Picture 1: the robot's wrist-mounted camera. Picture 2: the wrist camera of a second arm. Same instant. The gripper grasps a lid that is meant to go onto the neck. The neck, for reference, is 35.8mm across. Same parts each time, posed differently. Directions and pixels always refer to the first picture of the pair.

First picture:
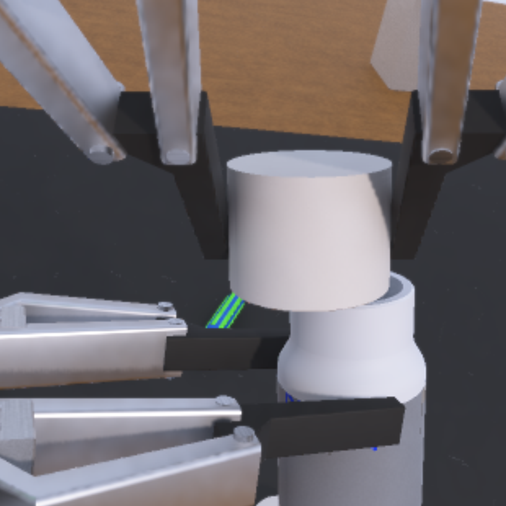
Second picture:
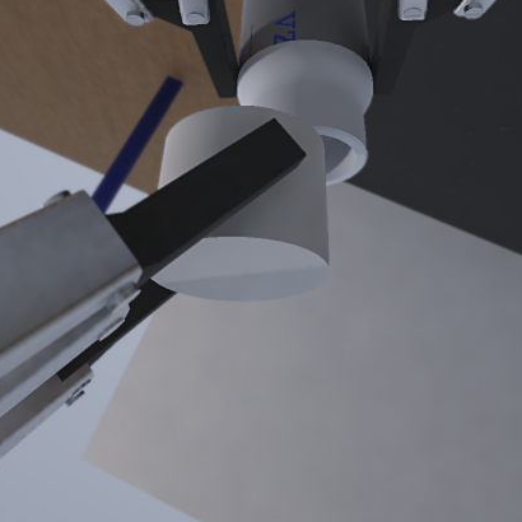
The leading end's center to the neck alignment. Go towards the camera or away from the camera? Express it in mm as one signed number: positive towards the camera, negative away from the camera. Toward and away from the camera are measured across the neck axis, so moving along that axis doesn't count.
-22
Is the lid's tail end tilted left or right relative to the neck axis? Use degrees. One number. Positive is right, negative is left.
0
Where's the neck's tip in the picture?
(351, 284)
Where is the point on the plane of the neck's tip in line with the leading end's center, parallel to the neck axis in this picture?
(309, 312)
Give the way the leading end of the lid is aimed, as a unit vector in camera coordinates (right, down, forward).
[0.00, 0.98, 0.20]

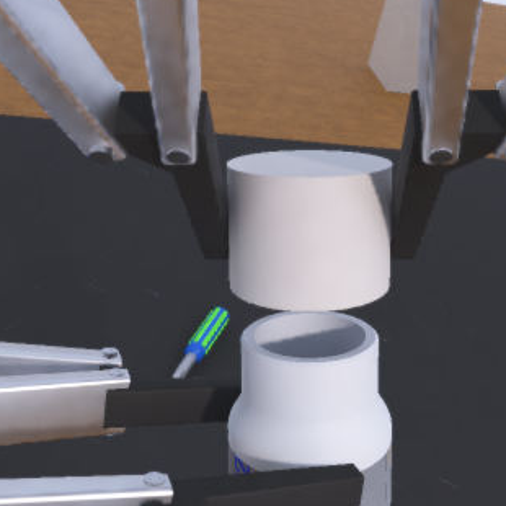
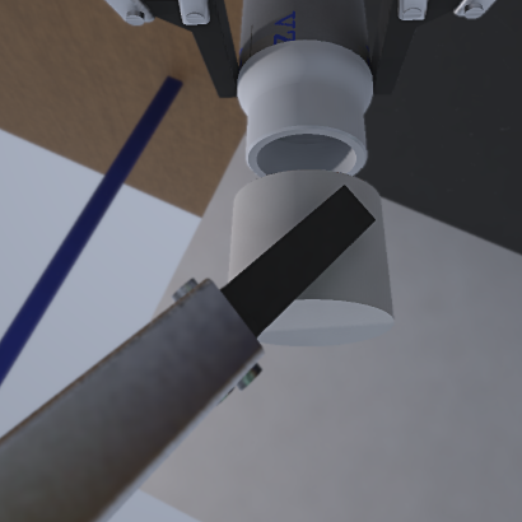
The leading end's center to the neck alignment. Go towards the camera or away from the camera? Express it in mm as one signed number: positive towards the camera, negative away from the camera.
0
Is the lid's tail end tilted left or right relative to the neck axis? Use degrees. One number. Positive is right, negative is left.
0
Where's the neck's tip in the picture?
(309, 334)
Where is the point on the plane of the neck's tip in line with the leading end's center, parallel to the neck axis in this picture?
(309, 334)
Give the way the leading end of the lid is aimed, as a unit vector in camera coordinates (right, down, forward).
[0.00, 0.98, 0.20]

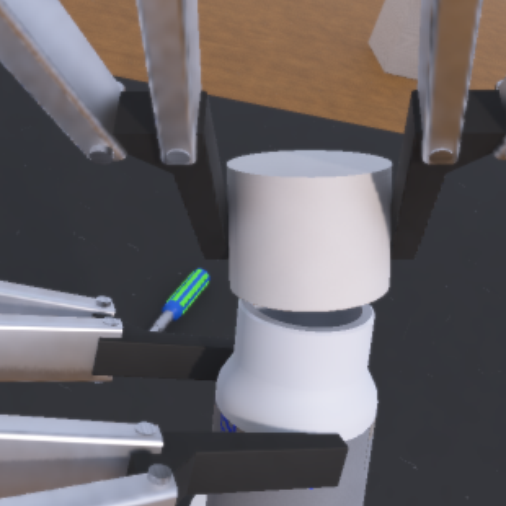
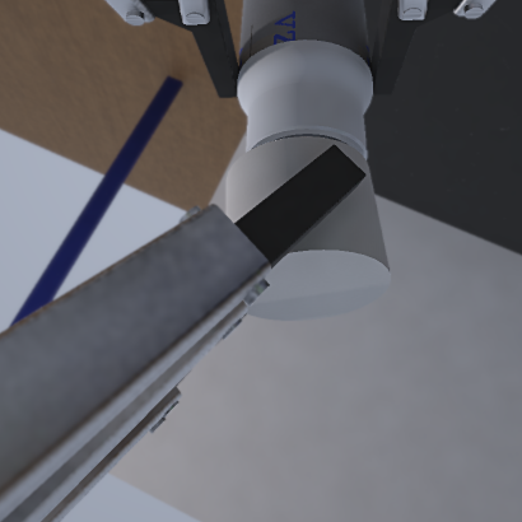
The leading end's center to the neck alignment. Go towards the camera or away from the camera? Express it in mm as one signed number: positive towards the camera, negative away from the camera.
-3
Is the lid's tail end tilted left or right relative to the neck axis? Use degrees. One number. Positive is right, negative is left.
-6
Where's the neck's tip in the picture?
(306, 303)
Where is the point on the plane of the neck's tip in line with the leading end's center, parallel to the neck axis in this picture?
(306, 307)
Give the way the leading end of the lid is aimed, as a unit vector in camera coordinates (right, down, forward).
[0.00, 0.98, 0.20]

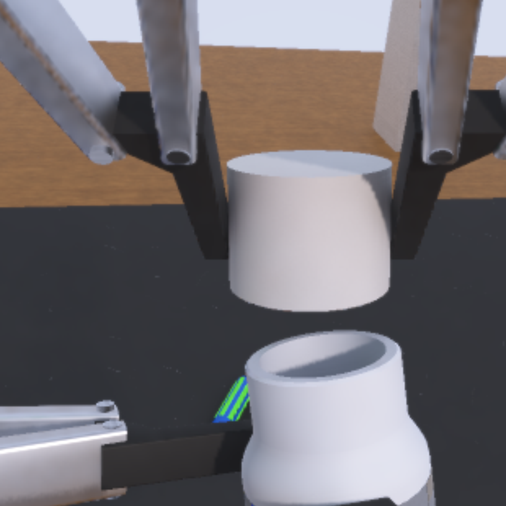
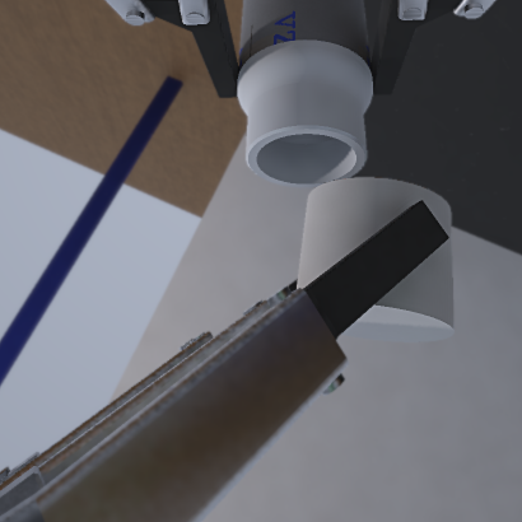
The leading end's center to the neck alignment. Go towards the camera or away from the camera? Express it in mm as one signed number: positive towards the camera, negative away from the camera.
+21
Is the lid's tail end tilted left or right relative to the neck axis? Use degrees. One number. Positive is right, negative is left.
+6
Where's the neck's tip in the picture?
(322, 354)
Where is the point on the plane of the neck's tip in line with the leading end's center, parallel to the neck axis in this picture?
(314, 327)
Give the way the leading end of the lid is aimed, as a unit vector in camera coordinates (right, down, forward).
[0.00, 0.98, 0.20]

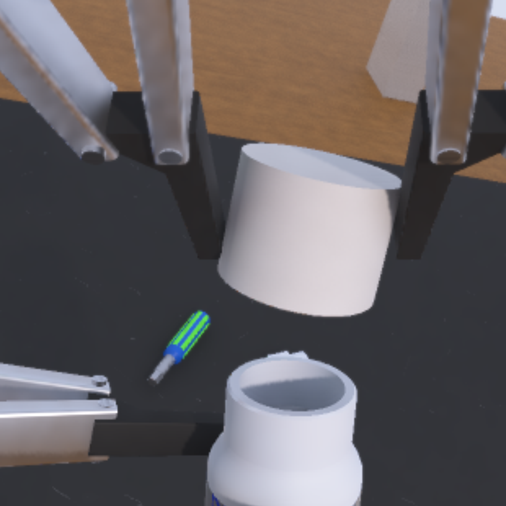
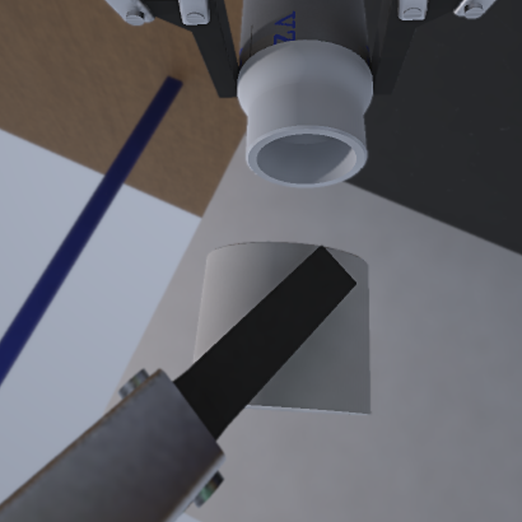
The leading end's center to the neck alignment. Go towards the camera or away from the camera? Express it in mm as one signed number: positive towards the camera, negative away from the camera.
-6
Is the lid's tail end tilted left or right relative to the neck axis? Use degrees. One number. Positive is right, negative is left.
+8
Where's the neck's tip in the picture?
(292, 383)
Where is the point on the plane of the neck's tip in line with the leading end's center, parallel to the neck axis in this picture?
(286, 394)
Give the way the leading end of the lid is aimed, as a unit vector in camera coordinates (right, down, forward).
[-0.21, 0.95, 0.22]

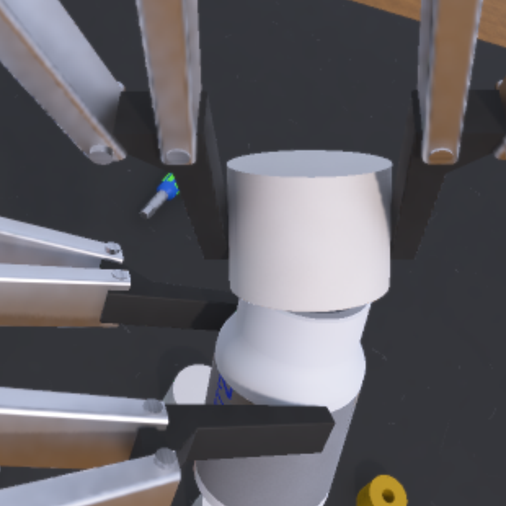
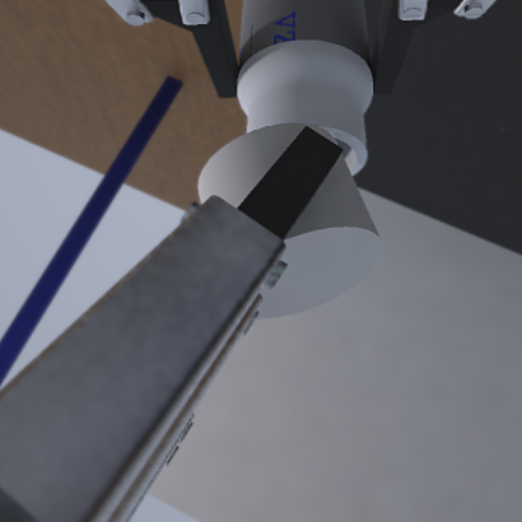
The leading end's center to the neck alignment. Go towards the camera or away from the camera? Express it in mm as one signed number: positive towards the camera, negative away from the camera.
-11
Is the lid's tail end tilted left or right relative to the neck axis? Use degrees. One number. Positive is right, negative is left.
-13
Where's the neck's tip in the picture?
(309, 281)
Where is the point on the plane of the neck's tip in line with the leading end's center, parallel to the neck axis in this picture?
(304, 303)
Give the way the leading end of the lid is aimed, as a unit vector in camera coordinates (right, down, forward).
[0.00, 0.98, 0.20]
